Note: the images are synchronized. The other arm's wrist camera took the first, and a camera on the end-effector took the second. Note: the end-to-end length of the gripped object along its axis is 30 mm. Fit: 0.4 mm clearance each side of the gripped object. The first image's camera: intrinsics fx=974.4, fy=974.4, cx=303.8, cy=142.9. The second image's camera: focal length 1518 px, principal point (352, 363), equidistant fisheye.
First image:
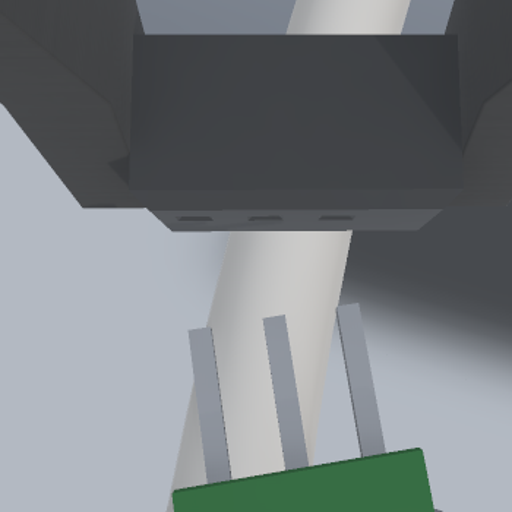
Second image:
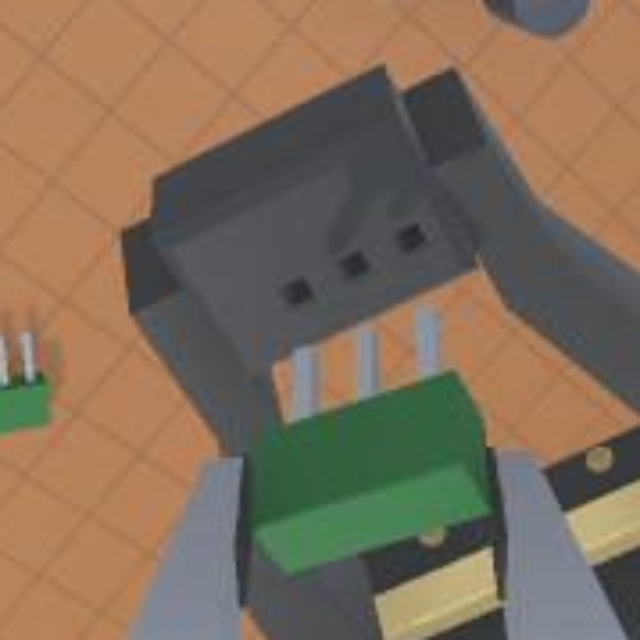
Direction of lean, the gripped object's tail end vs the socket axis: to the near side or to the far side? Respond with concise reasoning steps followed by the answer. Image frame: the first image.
If it were straight, the gripped object would be seen about 89° from end-on
It's seen about 82° from end-on
Its tail end leans 89 - 82 = 7° to the near side, so its leading end points to the far side
Final answer: near side
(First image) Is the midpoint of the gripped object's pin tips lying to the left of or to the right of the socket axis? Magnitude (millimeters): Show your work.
Leading end at (273, 318), socket at (265, 218)
Gap along the axis ≈ 11.2 mm
Pushed straight in, it lands at (273, 215)
Its miss has a component of 8.3 px right
Scale that way ≈ 8.98 px/mm
Offset = 8.3 / 8.98 = 0.9 mm
Final answer: right, 0.9 mm
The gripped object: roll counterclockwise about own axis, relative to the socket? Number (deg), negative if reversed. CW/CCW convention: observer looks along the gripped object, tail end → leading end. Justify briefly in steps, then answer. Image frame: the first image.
Across its leading end, its midline runs from (188, 331) to (357, 304)
Matched to the socket, that would run from (189, 332) to (357, 304)
So it's rolled about 1° clockwise
Final answer: -1
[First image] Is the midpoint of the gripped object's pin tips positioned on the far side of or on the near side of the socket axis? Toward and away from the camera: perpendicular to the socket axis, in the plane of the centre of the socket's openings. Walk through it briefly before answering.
The first image: leading end at (273, 318), socket at (265, 218)
The second image: leading end at (365, 333), socket at (353, 266)
Let g be the gap along the axis, d the offset away from the first image's camera, and s the offset to the right in the first image
s ≈ 0.9 mm
In the first image it looks 10.7 mm out along the axis: 0.99 g + 0.12 d = 10.7
In the second image it looks 8.3 mm out along the axis: 0.5 g - 0.83 d + 0.24 s = 8.3
Solving: g = 11.2 mm, d = -3.0 mm
Final answer: near side
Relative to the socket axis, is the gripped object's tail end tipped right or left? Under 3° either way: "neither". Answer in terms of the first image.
right
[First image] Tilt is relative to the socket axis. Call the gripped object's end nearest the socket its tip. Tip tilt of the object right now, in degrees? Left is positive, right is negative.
+9°
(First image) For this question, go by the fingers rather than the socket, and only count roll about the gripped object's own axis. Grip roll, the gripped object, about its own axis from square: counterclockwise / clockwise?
counterclockwise
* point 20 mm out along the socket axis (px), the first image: (265, 401)
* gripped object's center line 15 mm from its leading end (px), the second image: (368, 422)
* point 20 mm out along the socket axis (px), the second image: (370, 352)
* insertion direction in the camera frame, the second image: [-0.09, -0.55, 0.83]
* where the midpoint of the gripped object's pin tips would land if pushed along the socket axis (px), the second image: (357, 287)
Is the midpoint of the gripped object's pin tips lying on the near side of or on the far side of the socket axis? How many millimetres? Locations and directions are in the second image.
far side, 3.1 mm
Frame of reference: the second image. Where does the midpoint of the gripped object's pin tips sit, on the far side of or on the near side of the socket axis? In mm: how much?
far side, 3.1 mm
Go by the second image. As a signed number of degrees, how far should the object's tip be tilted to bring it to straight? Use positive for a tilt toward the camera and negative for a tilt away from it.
-10°
